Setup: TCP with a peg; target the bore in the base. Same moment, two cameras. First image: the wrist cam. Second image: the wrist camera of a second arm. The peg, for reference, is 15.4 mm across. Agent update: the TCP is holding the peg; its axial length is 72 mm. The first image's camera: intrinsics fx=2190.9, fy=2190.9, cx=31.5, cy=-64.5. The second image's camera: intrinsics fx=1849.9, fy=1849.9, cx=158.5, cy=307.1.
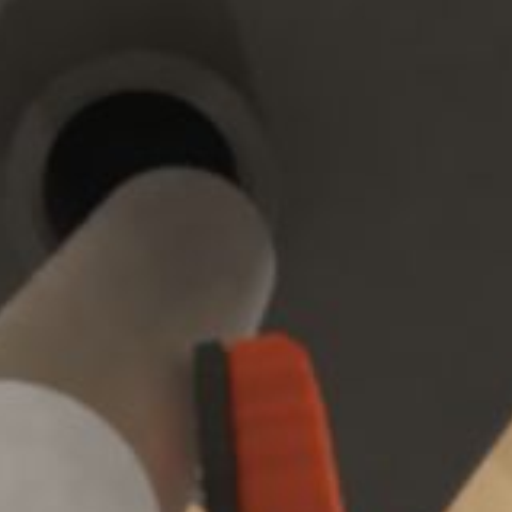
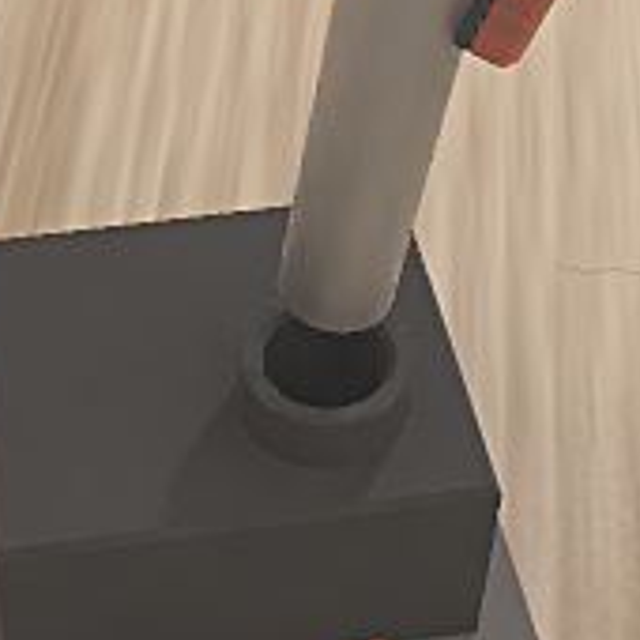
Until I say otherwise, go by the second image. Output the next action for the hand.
Tilt the peg's back end 6° left and 4° away from the camera, pivoting on its tip. Shift the peg 0.7 mm left and 5.9 mm towards the camera. Then push it straight in.
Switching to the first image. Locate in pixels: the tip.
(179, 261)
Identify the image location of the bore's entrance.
(140, 189)
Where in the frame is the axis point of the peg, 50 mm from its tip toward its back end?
(79, 420)
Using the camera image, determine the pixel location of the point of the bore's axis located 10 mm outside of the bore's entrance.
(138, 205)
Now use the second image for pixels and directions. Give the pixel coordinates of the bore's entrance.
(325, 354)
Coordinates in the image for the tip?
(335, 286)
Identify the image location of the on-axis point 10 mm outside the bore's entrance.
(329, 303)
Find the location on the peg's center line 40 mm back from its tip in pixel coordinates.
(388, 67)
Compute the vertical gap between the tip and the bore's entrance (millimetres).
7.0 mm
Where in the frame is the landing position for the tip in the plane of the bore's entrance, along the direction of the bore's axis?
(333, 322)
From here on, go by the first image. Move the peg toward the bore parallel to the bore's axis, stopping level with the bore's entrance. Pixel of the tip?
(179, 248)
